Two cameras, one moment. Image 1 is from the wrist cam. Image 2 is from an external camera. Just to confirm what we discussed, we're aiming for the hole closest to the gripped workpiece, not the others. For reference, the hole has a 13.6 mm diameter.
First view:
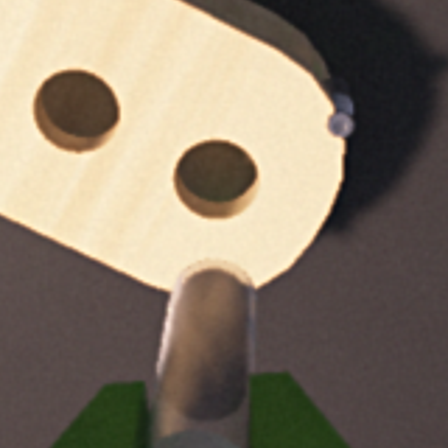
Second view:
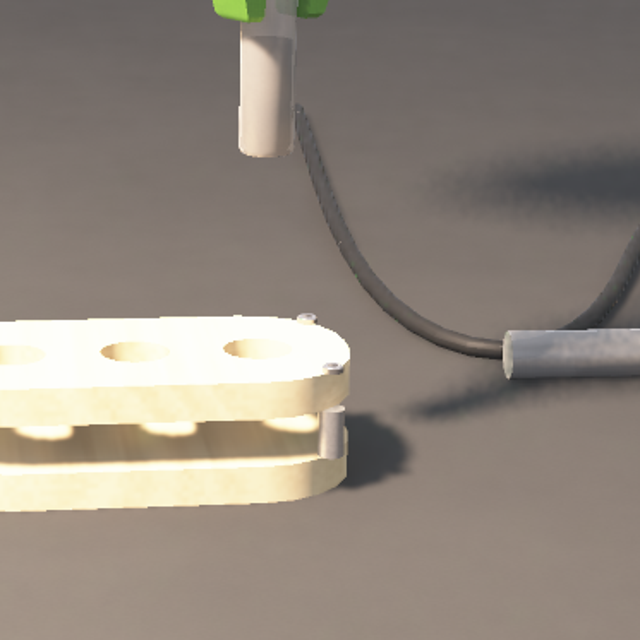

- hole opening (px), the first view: (216, 180)
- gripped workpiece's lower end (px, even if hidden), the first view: (214, 294)
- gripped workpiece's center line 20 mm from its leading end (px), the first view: (205, 379)
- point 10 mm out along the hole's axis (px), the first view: (213, 204)
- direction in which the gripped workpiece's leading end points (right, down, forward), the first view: [0.05, -0.38, 0.93]
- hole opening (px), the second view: (257, 348)
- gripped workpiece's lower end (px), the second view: (266, 151)
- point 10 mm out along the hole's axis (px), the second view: (258, 299)
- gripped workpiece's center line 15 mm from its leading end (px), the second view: (268, 74)
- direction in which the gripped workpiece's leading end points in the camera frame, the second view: [-0.01, 0.94, 0.33]
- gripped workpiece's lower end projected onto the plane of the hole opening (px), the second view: (263, 347)
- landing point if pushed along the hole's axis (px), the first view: (226, 179)
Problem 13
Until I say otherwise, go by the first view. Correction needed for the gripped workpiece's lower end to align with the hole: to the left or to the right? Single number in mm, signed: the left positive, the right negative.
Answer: +2
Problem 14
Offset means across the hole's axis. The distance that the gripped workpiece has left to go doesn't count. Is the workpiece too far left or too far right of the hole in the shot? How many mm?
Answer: Right, 2 mm
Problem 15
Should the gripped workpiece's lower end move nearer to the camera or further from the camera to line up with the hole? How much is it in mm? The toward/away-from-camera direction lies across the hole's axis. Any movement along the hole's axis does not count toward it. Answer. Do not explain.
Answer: 0 mm
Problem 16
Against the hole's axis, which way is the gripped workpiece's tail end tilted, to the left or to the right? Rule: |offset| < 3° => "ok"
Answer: ok
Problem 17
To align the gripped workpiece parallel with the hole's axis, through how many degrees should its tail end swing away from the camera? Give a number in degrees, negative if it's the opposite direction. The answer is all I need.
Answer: 0
